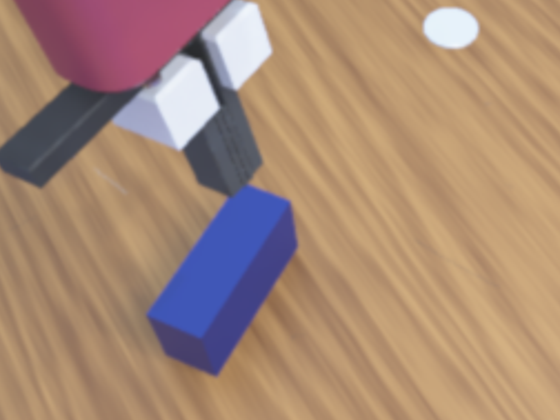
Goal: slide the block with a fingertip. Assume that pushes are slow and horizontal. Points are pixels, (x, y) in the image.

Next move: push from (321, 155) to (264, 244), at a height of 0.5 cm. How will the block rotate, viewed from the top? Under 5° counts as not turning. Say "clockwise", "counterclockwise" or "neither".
neither

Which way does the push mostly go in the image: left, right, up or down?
down
